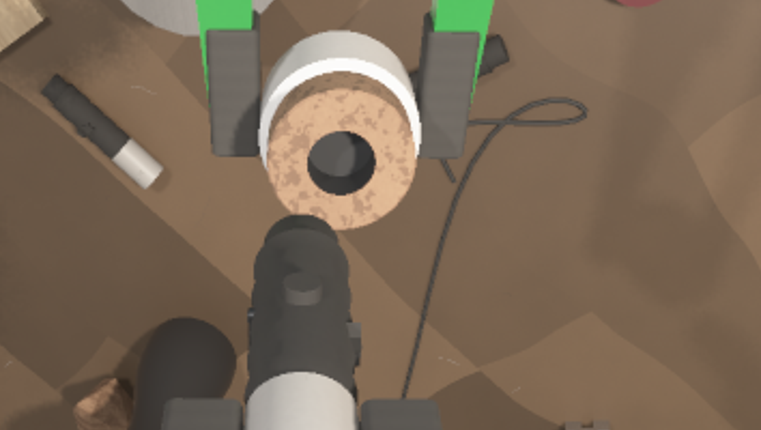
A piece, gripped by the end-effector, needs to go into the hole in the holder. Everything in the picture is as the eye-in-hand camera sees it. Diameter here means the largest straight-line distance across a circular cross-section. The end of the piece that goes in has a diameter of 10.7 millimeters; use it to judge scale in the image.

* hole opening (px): [341, 163]
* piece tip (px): [301, 246]
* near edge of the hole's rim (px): [340, 130]
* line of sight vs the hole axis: 24 degrees
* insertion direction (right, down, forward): [0.01, -0.62, 0.78]
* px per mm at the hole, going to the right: 6.4
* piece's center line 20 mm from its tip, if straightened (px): [301, 323]
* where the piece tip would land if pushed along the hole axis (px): [301, 173]

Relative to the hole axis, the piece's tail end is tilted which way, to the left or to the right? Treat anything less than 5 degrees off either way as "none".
none

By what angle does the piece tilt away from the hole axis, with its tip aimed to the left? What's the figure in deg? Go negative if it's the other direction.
0

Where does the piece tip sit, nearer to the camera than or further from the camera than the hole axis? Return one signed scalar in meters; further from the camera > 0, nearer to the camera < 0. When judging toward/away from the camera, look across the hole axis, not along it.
0.0014
